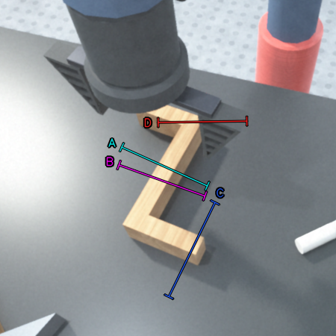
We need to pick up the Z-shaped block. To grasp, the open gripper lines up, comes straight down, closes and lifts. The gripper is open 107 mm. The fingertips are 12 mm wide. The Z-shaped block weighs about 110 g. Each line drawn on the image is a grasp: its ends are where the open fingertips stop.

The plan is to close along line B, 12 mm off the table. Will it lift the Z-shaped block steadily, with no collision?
Yes.
